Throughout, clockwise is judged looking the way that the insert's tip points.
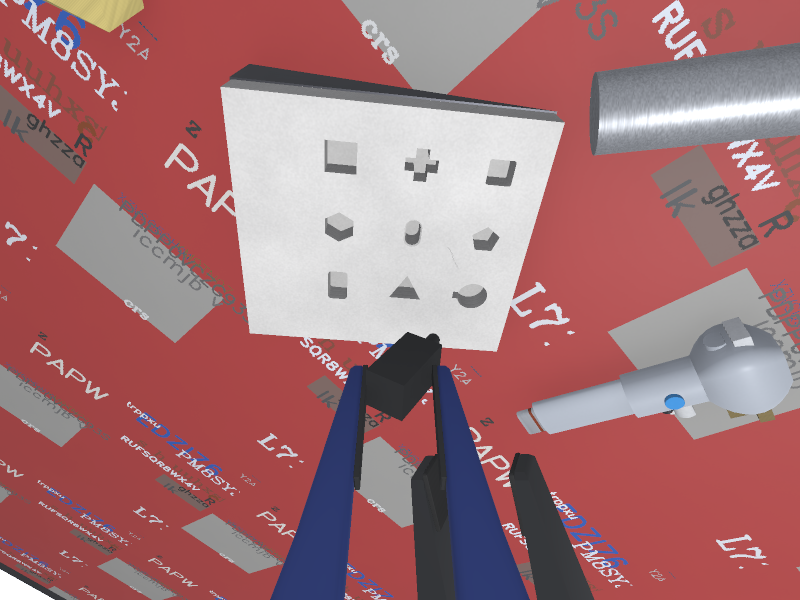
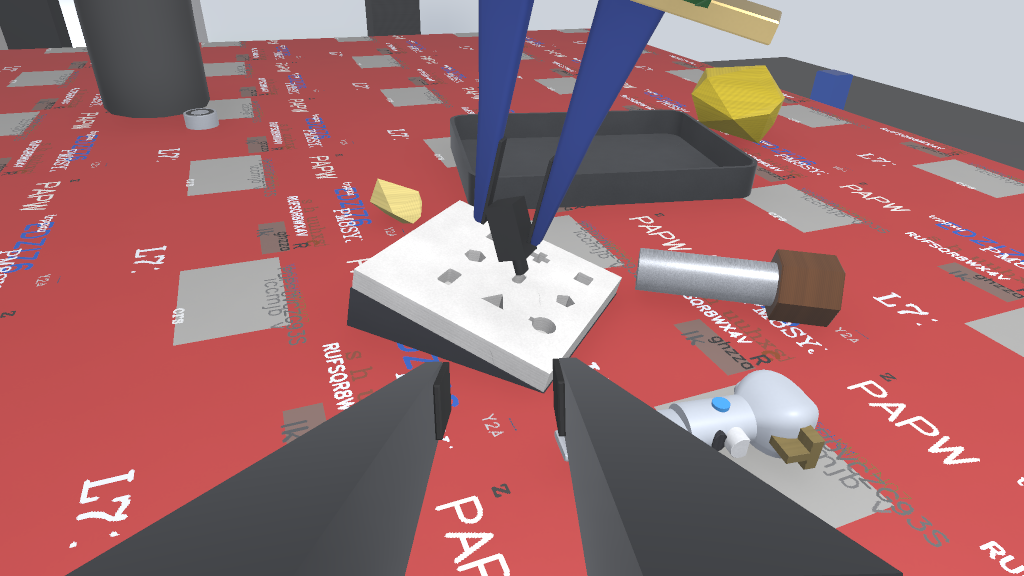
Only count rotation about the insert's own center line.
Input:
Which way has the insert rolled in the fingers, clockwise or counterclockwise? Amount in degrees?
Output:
clockwise, 3 degrees
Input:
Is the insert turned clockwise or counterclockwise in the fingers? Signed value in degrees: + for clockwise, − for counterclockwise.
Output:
3
